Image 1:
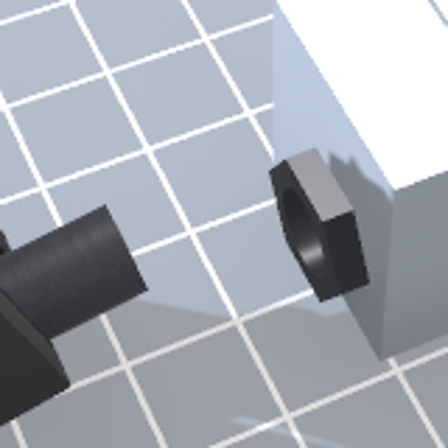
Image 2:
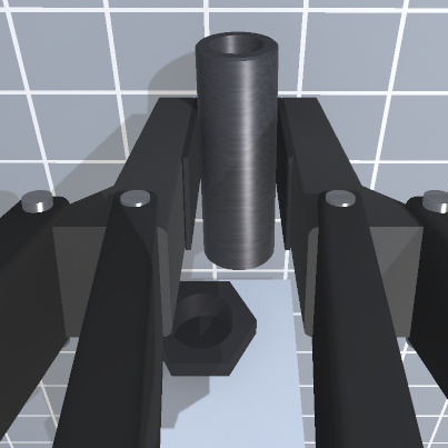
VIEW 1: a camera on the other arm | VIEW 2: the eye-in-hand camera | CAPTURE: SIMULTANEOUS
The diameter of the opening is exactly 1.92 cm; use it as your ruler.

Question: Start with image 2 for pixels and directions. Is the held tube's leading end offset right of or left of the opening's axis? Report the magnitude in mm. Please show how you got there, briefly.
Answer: Leading end at (239, 246), opening at (201, 319)
Gap along the axis ≈ 32.7 mm
Pushed straight in, it lands at (238, 320)
Its miss has a component of 36.9 px right
Scale that way ≈ 3.34 px/mm
Offset = 36.9 / 3.34 = 11.0 mm
So: Right, 11.0 mm
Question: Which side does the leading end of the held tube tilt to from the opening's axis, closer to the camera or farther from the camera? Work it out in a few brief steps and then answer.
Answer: If it were straight, the held tube would be seen about 42° from end-on
It's seen about 52° from end-on
Its tail end leans 52 - 42 = 10° farther from the camera, so its leading end points closer to the camera
So: Closer
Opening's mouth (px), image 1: (303, 231)
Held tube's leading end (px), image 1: (126, 247)
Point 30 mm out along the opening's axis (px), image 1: (161, 286)
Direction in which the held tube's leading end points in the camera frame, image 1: [0.88, -0.44, 0.18]
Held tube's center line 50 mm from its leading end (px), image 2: (237, 72)
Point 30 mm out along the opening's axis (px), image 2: (197, 252)
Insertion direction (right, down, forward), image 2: [0.00, 0.80, 0.60]
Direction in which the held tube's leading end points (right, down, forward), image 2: [0.01, 0.89, 0.45]
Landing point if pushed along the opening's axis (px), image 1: (279, 189)
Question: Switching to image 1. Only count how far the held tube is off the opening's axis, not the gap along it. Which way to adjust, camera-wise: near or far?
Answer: Near.
